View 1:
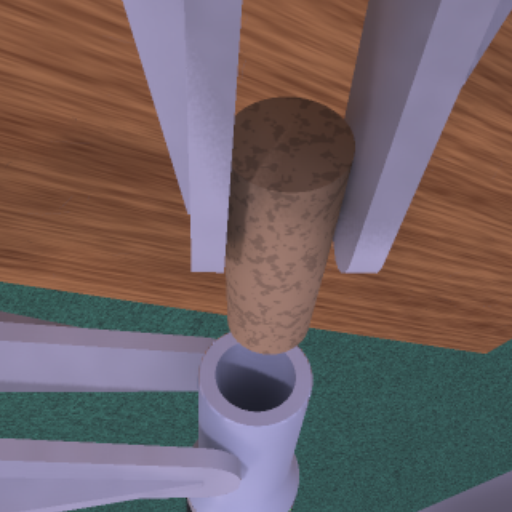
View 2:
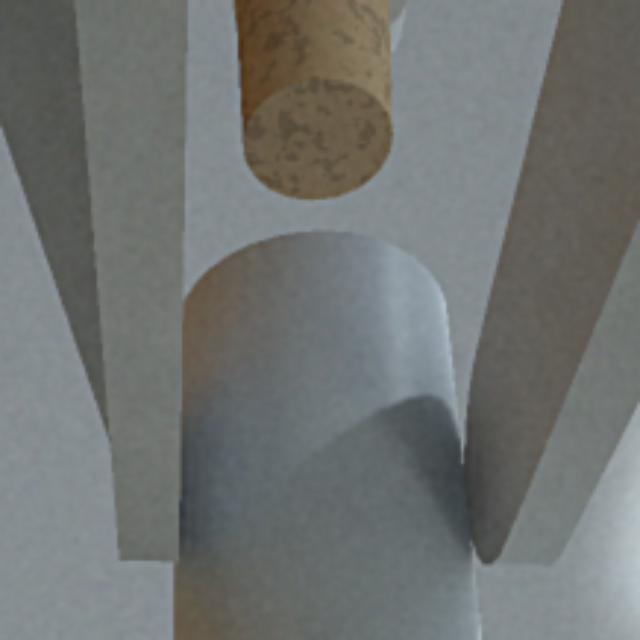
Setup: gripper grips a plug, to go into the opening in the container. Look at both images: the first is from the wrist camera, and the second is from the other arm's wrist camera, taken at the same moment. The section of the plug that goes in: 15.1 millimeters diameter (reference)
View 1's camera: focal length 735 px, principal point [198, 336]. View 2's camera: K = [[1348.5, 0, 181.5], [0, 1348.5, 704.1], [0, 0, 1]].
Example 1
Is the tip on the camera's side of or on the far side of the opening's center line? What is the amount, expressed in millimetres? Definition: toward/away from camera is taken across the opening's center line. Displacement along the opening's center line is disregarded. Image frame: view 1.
1 mm to the camera's side
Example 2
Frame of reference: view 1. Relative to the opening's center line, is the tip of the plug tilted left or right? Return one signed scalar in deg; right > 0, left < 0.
1
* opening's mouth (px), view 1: [255, 375]
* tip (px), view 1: [268, 318]
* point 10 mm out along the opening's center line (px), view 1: [258, 349]
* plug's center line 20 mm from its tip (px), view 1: [276, 246]
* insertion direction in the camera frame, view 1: [0.00, 0.51, 0.86]
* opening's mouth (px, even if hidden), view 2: [310, 329]
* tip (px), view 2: [317, 142]
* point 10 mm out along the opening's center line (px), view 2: [306, 242]
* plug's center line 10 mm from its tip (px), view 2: [314, 67]
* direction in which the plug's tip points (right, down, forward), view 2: [-0.01, 0.90, -0.44]
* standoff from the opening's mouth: 23 mm
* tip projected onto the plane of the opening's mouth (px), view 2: [328, 335]
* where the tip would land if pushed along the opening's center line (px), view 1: [259, 382]
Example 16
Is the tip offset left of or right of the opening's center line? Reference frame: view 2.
right
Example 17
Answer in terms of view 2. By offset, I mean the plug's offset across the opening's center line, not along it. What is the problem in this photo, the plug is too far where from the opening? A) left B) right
B
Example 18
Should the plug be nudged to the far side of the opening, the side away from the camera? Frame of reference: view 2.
No
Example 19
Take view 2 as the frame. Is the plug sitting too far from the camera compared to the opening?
Yes
